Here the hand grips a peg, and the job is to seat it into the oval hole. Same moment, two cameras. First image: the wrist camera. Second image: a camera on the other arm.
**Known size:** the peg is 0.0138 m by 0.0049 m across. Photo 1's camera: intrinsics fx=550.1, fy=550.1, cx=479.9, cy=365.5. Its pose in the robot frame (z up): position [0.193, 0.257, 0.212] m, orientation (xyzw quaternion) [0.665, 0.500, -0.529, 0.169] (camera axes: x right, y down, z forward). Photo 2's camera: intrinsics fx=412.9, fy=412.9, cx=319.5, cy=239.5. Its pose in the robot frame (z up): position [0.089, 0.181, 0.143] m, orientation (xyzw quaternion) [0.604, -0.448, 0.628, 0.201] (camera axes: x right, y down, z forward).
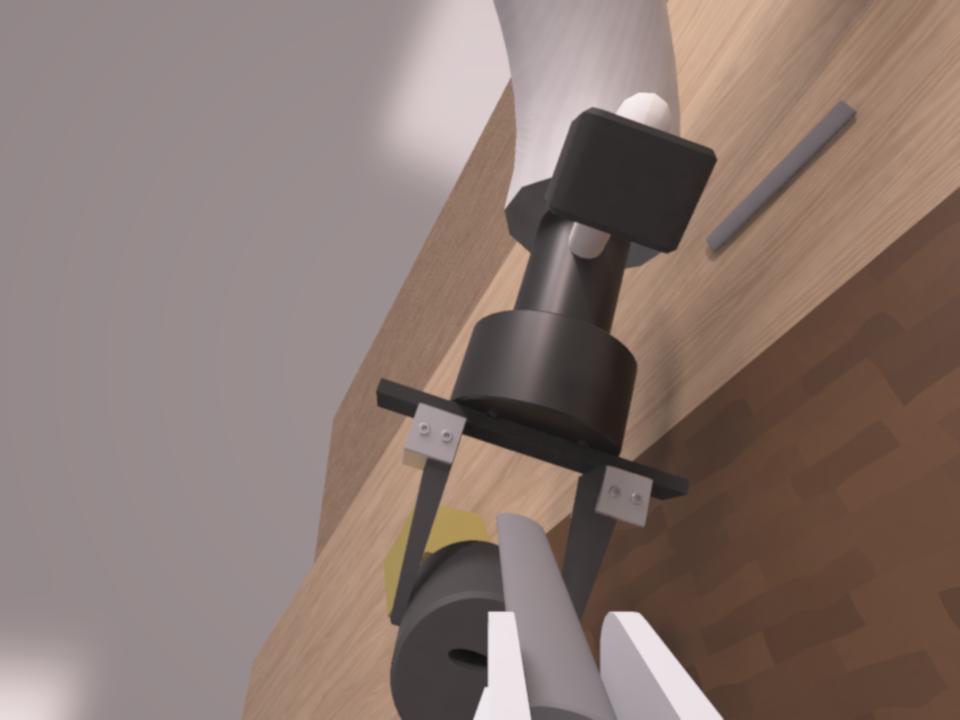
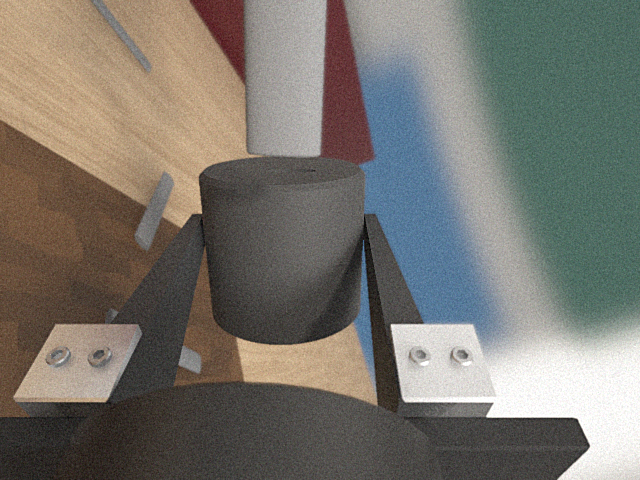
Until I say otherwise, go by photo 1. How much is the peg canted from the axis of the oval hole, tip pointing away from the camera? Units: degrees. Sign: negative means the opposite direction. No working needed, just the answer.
1.1
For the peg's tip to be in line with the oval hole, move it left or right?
Left
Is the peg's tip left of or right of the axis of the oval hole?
Right
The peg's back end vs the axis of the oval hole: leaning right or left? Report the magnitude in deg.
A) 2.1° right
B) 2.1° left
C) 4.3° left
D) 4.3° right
B
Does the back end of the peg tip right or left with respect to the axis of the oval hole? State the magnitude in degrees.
2.1° left
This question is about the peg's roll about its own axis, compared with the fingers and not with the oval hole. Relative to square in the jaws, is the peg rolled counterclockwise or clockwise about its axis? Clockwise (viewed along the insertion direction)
Clockwise
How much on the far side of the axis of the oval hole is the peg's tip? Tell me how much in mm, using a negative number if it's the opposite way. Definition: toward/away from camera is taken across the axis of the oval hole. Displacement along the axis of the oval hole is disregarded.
-41.8
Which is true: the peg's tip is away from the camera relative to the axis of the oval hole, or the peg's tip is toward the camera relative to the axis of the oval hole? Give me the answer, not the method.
Toward
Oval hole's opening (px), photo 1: (471, 660)
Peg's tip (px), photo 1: (519, 523)
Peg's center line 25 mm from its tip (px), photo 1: (527, 554)
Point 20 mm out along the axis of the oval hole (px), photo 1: (473, 702)
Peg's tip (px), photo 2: (283, 155)
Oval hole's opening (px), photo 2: (291, 170)
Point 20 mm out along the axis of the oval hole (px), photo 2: (290, 100)
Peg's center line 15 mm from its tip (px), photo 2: (284, 68)
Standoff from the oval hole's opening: 11.7 mm
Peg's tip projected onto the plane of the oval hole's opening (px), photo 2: (285, 214)
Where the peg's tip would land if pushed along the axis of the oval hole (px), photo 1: (515, 511)
